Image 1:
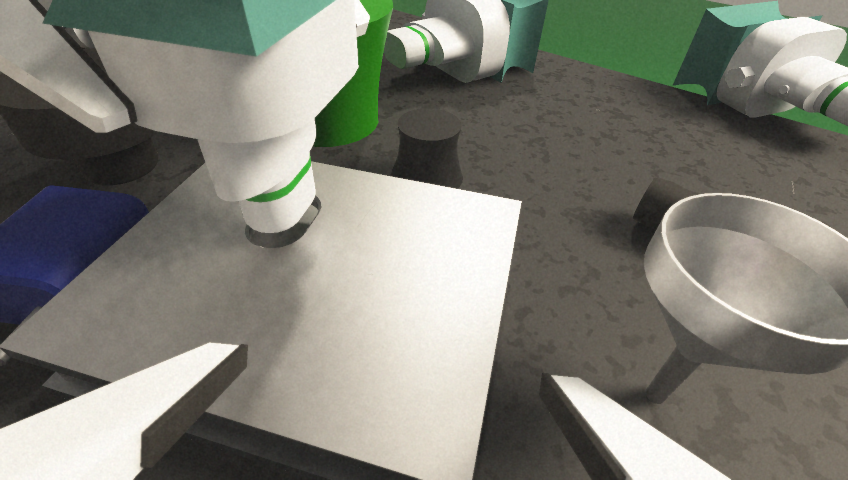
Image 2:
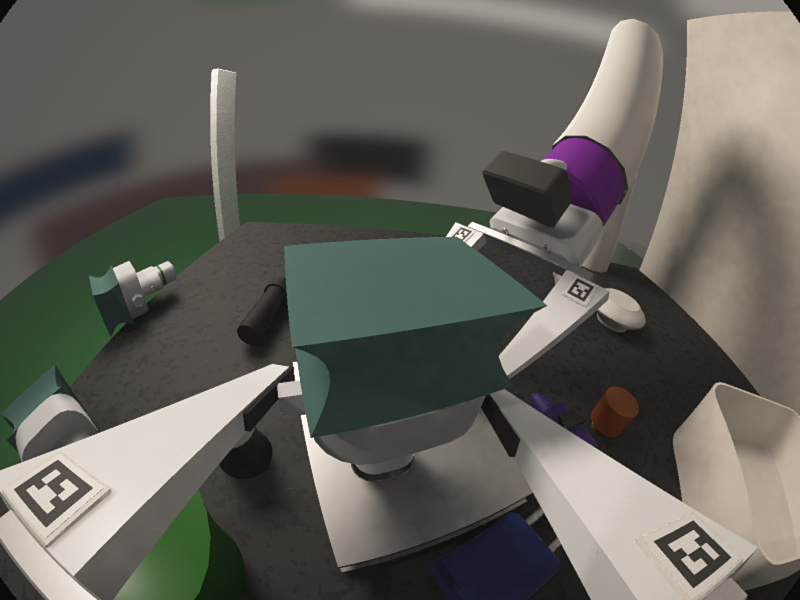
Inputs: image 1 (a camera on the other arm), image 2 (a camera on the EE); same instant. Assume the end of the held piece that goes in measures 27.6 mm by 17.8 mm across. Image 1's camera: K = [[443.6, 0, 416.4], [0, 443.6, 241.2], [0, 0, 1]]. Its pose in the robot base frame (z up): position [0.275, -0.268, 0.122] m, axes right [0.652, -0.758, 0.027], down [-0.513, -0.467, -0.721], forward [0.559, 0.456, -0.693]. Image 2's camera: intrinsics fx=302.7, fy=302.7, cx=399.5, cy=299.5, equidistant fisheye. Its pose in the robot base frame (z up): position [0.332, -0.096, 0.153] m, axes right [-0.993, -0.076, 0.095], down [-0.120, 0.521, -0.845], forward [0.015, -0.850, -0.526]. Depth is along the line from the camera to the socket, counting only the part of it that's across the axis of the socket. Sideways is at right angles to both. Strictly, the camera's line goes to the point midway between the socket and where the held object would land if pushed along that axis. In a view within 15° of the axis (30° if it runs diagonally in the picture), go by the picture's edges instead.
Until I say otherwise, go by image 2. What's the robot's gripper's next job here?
It's lined up and straight, so push it straight in.
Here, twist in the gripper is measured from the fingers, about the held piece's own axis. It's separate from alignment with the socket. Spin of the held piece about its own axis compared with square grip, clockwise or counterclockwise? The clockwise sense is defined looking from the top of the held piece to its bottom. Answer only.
Counterclockwise
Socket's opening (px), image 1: [284, 217]
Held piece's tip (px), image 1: [281, 206]
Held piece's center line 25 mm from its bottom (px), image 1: [266, 138]
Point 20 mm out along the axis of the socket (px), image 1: [272, 166]
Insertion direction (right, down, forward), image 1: [-0.03, 0.72, 0.69]
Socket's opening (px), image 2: [382, 459]
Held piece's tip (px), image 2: [383, 455]
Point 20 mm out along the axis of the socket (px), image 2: [385, 438]
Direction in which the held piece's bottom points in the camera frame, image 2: [-0.09, 0.85, 0.52]
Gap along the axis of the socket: 4.6 mm
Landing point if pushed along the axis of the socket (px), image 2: [382, 460]
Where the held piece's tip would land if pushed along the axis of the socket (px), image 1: [284, 216]
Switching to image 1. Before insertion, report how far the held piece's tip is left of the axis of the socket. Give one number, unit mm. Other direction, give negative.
0.0
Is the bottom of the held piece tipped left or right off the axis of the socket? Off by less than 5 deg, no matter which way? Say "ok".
ok
